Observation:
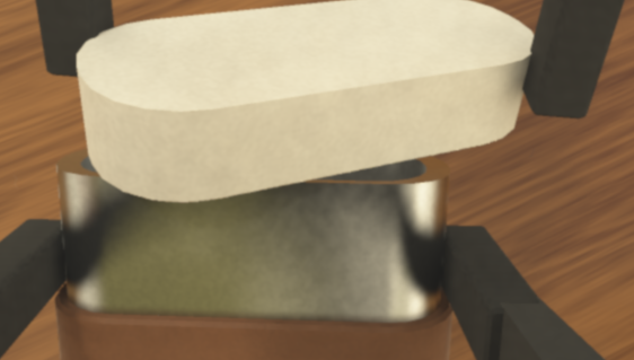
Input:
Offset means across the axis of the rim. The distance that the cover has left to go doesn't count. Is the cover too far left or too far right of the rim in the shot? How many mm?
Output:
Right, 9 mm
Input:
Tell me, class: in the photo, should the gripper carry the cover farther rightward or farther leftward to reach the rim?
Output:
It should carry it farther leftward.
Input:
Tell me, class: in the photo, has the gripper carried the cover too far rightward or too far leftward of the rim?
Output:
It has carried it too far rightward.
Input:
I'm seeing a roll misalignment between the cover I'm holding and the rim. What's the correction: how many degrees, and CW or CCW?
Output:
27.5° CW
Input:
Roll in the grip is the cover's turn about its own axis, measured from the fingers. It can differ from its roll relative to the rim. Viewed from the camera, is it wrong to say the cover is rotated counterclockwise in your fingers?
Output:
No
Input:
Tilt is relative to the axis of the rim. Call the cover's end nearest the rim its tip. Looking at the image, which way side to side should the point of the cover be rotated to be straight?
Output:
Right
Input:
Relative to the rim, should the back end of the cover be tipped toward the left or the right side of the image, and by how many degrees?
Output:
Toward the left side, 2.4 degrees
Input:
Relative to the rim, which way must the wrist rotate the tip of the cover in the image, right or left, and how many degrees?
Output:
Right, 2.4 degrees
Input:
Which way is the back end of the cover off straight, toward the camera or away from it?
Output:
Toward the camera, by 18.7°.
